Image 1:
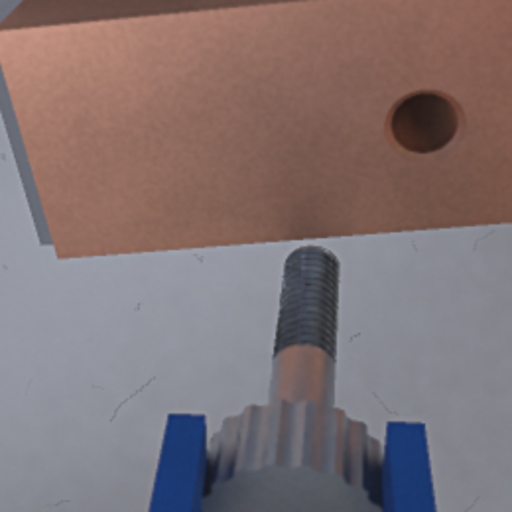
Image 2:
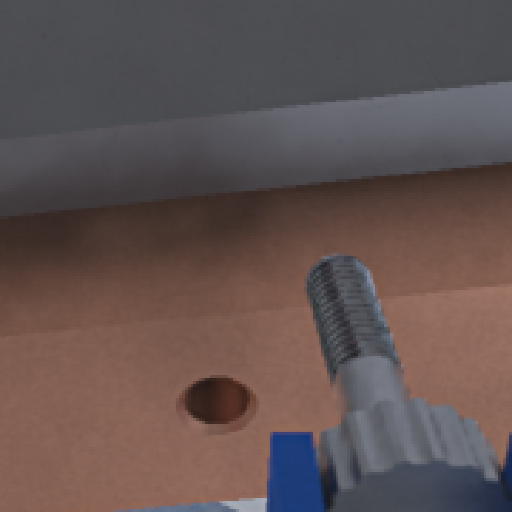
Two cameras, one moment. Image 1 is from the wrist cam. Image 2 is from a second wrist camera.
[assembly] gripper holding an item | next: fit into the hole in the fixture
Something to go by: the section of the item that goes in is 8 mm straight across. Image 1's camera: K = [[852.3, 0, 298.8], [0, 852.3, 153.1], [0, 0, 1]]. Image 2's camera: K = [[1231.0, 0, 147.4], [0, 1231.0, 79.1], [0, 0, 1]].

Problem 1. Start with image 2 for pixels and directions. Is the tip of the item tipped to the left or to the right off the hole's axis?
Left
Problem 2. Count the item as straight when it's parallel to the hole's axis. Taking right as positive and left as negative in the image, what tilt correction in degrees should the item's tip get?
3°
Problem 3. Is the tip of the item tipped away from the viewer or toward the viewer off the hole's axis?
Away
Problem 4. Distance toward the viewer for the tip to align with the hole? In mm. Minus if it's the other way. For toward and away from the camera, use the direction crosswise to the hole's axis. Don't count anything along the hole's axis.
-19.8
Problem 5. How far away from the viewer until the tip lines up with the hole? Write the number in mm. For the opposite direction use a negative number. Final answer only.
19.8
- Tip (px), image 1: [312, 265]
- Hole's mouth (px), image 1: [425, 127]
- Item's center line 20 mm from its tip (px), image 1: [303, 373]
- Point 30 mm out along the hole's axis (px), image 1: [459, 262]
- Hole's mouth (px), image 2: [217, 406]
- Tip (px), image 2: [337, 279]
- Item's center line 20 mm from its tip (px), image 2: [370, 390]
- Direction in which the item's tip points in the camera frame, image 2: [-0.04, -0.44, 0.90]
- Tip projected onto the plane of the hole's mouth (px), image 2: [336, 276]
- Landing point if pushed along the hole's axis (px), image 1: [312, 263]
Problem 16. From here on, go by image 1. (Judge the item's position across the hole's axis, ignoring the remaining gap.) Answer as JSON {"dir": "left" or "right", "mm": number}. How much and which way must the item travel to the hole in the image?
{"dir": "right", "mm": 16.8}
